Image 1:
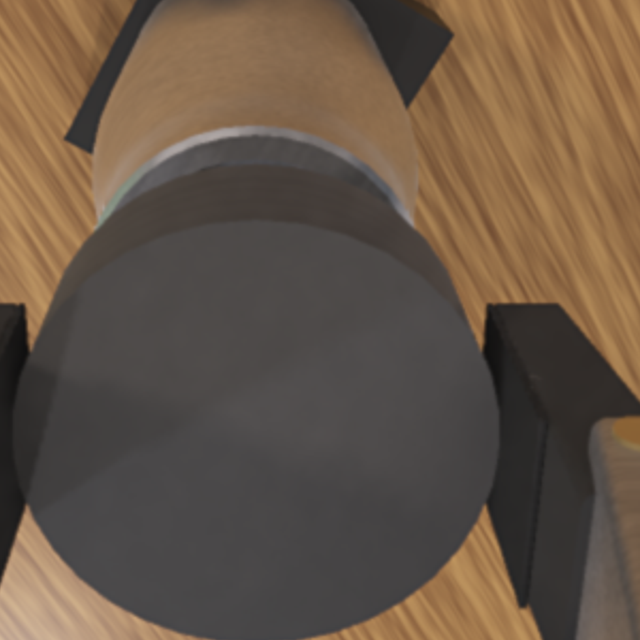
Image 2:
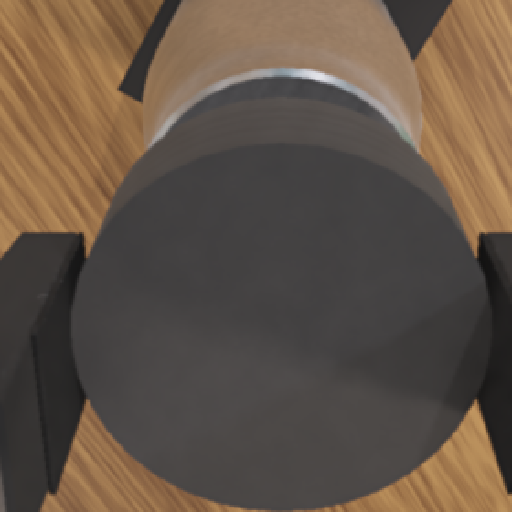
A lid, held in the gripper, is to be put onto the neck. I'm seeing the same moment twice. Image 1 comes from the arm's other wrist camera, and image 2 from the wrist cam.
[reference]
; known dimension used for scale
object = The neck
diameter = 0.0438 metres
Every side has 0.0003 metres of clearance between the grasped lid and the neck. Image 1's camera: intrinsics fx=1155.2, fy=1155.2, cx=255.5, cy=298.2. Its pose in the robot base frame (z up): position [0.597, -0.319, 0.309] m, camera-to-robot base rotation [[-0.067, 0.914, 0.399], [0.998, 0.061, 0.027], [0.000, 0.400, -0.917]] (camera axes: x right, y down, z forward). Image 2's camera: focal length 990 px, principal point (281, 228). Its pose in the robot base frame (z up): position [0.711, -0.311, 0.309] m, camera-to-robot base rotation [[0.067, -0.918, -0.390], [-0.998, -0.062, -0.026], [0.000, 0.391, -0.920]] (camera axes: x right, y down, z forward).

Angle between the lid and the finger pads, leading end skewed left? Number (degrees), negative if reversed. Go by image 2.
0
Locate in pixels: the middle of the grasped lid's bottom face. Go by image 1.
(256, 368)
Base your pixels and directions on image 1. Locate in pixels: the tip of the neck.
(255, 294)
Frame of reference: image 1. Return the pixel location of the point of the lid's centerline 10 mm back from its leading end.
(255, 411)
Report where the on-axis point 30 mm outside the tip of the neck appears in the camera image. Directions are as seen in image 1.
(254, 409)
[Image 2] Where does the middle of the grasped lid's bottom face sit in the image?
(281, 274)
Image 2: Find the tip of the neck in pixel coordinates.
(282, 214)
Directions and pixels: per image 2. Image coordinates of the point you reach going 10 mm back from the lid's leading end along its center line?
(281, 310)
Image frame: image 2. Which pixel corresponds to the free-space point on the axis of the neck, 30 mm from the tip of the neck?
(282, 309)
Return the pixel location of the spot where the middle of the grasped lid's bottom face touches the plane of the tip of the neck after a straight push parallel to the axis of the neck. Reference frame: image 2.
(281, 214)
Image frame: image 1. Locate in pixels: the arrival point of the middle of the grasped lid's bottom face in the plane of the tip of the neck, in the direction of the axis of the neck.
(256, 295)
